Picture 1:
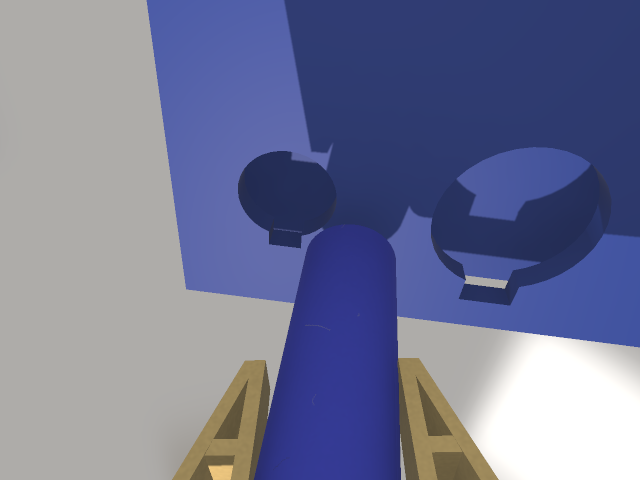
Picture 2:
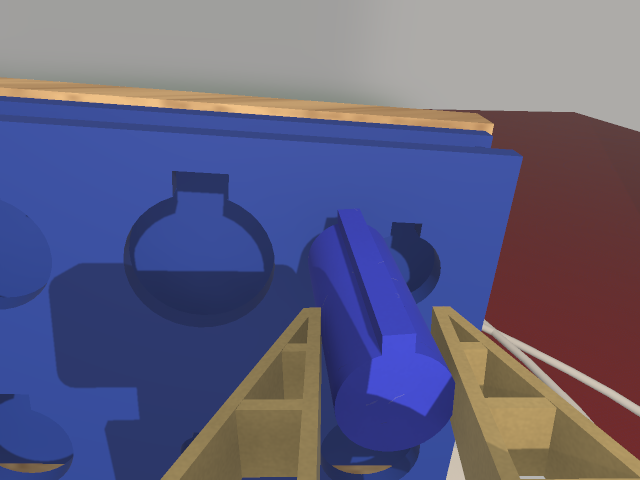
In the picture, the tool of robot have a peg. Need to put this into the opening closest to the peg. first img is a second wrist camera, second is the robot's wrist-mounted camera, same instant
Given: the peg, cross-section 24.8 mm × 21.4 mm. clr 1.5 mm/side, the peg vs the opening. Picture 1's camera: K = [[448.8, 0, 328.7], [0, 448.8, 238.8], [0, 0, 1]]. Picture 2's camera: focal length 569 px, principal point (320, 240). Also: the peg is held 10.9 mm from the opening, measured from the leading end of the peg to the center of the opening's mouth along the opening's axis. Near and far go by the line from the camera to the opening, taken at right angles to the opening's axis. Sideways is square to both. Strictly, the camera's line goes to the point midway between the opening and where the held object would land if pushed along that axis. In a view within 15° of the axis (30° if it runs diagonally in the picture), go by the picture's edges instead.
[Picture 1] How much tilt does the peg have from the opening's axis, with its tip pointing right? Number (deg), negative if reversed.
1
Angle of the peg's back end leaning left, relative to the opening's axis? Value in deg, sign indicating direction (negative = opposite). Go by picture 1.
1
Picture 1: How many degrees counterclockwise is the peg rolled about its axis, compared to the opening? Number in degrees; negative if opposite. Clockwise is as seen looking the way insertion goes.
6
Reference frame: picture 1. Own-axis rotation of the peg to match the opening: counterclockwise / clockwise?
clockwise
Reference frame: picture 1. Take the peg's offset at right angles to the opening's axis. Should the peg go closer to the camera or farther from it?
Closer
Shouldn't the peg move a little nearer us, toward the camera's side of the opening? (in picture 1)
Yes
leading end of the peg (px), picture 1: (350, 261)
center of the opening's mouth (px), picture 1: (287, 196)
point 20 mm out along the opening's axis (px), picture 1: (272, 246)
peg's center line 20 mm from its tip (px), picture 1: (343, 324)
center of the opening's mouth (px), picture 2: (399, 272)
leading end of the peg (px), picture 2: (348, 259)
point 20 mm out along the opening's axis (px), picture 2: (415, 308)
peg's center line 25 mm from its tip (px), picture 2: (364, 308)
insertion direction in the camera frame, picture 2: [-0.08, -0.41, 0.91]
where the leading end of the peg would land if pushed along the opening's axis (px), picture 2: (343, 242)
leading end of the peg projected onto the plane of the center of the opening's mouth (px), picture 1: (352, 234)
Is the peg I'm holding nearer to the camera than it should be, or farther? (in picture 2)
It's nearer than it should be.
